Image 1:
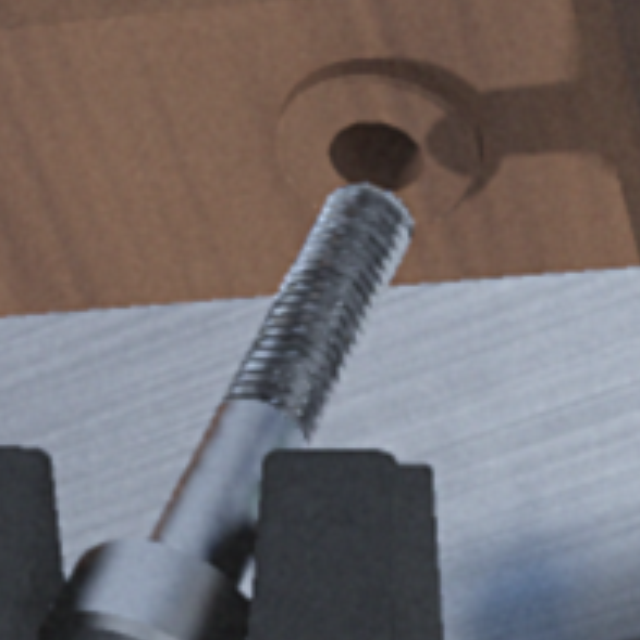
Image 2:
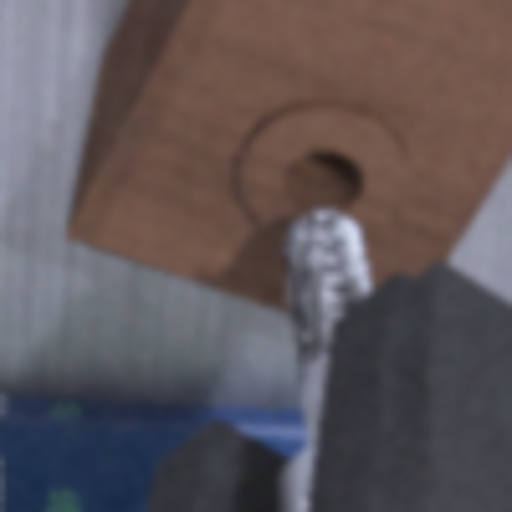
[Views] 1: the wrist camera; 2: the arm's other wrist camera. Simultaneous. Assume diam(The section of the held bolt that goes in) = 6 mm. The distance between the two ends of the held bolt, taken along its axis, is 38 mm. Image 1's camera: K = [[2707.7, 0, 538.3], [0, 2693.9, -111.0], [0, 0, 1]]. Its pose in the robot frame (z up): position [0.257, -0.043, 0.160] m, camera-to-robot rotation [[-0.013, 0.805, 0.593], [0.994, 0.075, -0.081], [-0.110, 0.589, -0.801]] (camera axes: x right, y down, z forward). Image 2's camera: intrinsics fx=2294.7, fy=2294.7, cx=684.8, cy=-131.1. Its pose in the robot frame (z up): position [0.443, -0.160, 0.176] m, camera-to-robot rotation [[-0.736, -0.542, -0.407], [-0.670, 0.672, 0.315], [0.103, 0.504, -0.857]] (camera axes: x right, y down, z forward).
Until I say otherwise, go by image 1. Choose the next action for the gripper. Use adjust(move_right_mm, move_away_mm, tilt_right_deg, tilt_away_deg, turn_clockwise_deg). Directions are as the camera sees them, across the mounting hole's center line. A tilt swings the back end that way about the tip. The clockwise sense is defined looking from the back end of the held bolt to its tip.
adjust(-0.6, 0.8, 10, -2, 0)
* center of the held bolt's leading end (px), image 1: (371, 216)
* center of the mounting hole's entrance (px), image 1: (376, 157)
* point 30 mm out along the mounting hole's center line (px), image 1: (292, 510)
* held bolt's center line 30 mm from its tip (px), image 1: (186, 577)
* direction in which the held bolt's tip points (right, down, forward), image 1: [0.29, -0.57, 0.77]
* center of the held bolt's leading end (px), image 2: (322, 242)
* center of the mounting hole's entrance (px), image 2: (324, 182)
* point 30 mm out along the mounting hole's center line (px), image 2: (309, 456)
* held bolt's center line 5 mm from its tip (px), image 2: (327, 276)
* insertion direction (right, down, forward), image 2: [-0.10, -0.50, 0.86]
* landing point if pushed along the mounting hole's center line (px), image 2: (325, 191)
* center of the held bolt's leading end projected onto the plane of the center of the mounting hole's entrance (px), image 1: (386, 150)

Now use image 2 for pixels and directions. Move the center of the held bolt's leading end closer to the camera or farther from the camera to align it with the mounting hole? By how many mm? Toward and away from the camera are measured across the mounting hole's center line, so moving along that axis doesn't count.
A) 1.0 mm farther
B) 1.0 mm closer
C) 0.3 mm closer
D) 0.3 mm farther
B

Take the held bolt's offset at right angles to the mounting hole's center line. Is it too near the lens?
No

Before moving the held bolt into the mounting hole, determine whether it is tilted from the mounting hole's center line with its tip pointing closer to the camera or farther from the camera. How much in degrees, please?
farther, 9°

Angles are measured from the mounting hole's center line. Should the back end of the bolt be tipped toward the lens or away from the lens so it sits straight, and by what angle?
Away from the lens, 9°
